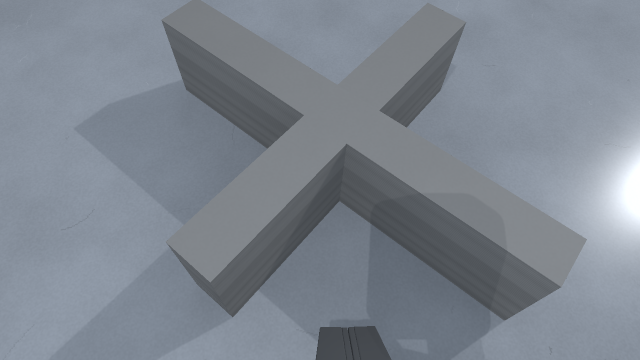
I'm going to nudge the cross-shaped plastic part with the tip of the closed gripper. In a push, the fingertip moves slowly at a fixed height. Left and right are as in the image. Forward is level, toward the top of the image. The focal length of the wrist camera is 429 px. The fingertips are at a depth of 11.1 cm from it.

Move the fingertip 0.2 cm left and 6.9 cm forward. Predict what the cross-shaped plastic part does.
It slides along with almost no turn.

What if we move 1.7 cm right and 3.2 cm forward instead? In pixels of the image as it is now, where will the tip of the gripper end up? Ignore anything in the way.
(400, 237)

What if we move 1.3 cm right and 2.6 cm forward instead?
(387, 253)
